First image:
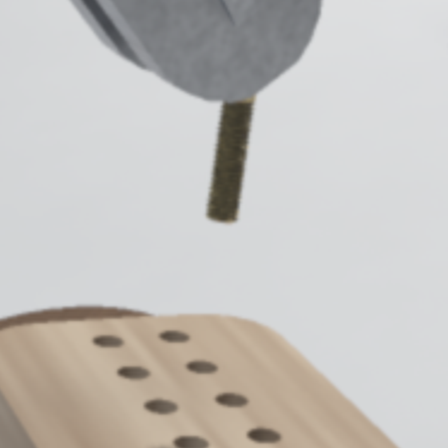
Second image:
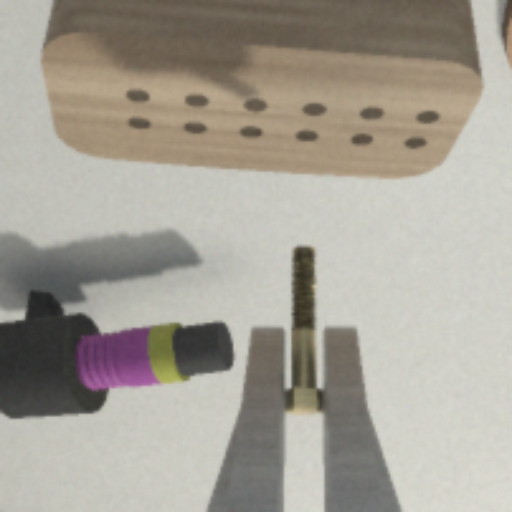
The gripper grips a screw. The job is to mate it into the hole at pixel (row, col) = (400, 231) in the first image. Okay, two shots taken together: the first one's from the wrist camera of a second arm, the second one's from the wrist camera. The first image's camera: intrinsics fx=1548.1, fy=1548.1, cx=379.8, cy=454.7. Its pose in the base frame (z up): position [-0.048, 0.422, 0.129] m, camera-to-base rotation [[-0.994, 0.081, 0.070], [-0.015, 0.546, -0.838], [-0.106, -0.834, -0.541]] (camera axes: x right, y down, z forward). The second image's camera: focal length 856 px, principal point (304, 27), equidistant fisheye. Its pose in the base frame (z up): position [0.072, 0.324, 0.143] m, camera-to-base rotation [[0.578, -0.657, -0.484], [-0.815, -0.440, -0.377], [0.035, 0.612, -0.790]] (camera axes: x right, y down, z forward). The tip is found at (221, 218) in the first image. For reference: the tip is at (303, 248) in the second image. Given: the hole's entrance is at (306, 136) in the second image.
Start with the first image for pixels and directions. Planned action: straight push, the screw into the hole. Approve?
Not yet. Swing the screw's tail end 3° left and 2° toward the camera, pivoting on its tip. Move the screw 3.1 mm right and 2.5 mm away from the camera. Then push it straight in.
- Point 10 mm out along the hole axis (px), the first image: (238, 325)
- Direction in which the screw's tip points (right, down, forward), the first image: [-0.18, 0.90, 0.40]
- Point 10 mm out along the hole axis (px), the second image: (307, 184)
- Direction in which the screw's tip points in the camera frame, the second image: [0.00, -0.83, 0.55]
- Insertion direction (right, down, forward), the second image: [0.00, -0.79, 0.61]
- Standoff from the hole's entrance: 24.1 mm
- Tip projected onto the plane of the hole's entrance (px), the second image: (303, 125)
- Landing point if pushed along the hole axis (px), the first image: (206, 406)
